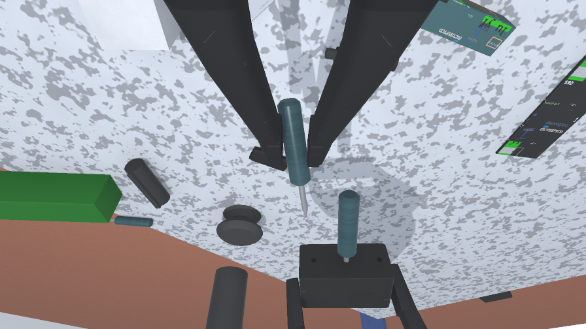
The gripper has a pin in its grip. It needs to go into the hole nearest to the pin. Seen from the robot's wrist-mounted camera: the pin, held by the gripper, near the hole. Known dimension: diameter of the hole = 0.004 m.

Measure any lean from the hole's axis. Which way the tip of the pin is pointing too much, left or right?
It points too much to the right.
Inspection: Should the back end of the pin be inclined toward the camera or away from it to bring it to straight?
The back end should be inclined 8° toward the camera.
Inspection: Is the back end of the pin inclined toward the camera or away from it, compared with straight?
The back end is inclined 8° away from the camera.
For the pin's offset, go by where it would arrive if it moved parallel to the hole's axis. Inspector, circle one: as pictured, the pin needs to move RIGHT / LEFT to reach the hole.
Right
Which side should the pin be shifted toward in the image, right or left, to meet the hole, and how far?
Right, 3.7 mm
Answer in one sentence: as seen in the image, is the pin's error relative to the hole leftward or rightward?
Its error is leftward.
